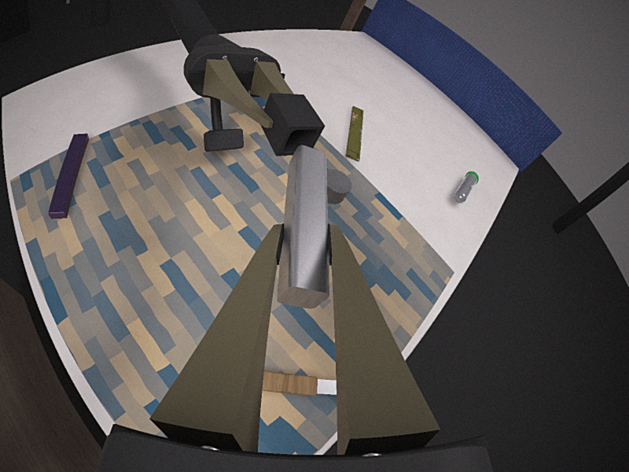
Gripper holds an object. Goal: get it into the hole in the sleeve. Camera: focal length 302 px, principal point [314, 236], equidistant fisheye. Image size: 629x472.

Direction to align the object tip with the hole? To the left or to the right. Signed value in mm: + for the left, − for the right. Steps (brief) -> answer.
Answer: Tip at [307, 159], hole at [300, 141]
Gap along the axis ≈ 14.8 mm
Pushed straight in, it lands at [298, 144]
Its miss has a component of 3.2 px to the left
Scale that way ≈ 1.43 px/mm
Offset = 3.2 / 1.43 = 2.2 mm
So: -2.2
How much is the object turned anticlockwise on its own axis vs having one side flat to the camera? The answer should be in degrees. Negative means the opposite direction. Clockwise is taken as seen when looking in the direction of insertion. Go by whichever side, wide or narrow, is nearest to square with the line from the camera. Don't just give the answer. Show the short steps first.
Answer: Across its tip, its midline runs from [293, 154] to [321, 164]
Square to the camera, that would run from [292, 159] to [322, 160]
So it's rolled about 22° clockwise
So: -22
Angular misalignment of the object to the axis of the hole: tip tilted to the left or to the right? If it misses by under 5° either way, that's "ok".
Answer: Right
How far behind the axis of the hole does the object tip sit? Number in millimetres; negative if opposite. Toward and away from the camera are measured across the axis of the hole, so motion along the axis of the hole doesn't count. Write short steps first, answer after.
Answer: Tip at [307, 159], hole at [300, 141]
Gap along the axis ≈ 14.8 mm
Pushed straight in, it lands at [298, 144]
Its miss has a component of 2.1 px away from the viewer
Scale that way ≈ 0.85 px/mm
Offset = 2.1 / 0.85 = 2.5 mm
So: 2.5
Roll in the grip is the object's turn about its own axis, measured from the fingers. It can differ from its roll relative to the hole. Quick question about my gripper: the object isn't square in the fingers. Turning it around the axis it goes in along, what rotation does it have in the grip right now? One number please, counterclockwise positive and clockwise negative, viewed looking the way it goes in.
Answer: -25°
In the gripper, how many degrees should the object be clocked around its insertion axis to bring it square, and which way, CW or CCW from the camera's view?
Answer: 25° CCW
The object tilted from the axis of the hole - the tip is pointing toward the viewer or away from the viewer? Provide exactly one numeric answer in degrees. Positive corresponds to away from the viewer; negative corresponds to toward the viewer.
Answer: 22
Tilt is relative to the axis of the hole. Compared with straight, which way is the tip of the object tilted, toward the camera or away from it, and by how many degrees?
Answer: Away from the camera, 22°
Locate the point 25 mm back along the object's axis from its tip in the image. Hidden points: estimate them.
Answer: [306, 185]
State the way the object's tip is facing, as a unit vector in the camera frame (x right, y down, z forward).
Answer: [0.01, -0.81, 0.59]
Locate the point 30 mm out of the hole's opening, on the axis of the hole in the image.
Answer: [319, 173]
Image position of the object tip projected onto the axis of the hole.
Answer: [309, 156]
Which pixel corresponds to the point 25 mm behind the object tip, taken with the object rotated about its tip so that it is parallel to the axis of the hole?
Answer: [323, 188]
